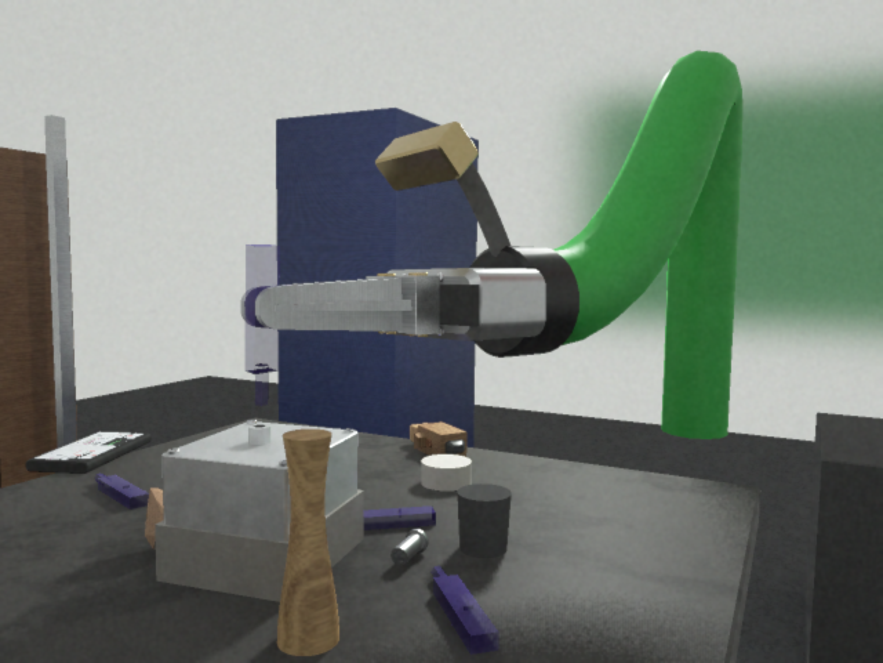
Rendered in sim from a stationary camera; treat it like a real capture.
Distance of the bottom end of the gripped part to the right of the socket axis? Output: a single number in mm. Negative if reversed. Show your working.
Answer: Leading end at (261, 403), socket at (259, 426)
Gap along the axis ≈ 24.8 mm
Pushed straight in, it lands at (261, 452)
Its miss has a component of 2.1 px to the right
Scale that way ≈ 1.91 px/mm
Offset = 2.1 / 1.91 = 1.1 mm
=> 1.1
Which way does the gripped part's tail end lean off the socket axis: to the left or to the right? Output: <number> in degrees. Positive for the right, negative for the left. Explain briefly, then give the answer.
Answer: Leading end at (261, 403)
50 mm back along its center line: (262, 304)
If it were straight, that would be at (260, 303)
The difference has a component of 2.1 px to the right
At about 2.11 px/mm, that's 2.1 / 2.11 = 1.0 mm
Its tail end leans asin(1.0 / 50) = 1° that way, so its leading end points to the left
=> 1
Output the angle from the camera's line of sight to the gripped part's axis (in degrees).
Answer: 74
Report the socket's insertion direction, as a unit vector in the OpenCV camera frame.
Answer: [-0.01, 1.00, 0.09]
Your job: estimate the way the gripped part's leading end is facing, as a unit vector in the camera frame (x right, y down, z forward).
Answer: [-0.06, 0.98, 0.18]
